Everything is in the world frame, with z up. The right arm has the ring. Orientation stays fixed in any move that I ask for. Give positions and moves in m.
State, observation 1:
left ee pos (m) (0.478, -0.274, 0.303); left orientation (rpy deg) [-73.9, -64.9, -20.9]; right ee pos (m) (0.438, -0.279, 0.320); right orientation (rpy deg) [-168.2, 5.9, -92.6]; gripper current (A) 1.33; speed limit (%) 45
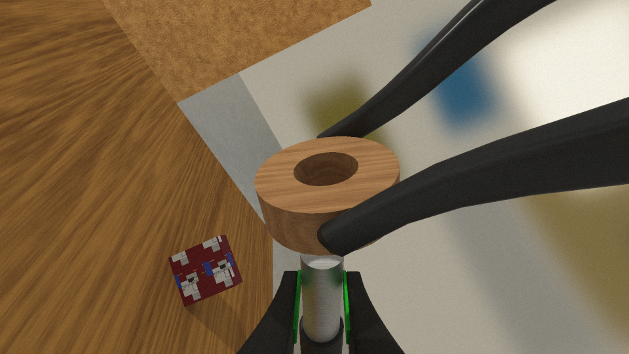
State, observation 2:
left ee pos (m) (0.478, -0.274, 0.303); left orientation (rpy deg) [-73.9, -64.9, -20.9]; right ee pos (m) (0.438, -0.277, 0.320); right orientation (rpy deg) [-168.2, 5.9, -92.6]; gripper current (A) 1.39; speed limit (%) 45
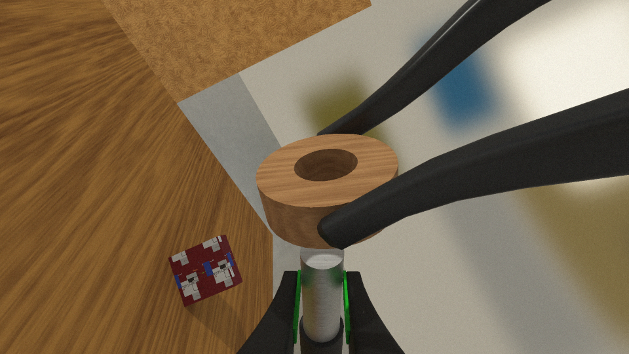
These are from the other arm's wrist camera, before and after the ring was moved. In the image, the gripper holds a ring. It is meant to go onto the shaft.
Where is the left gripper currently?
(0.478, -0.274, 0.303)

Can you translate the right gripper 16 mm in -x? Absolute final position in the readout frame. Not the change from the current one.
(0.422, -0.277, 0.320)

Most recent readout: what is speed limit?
45%
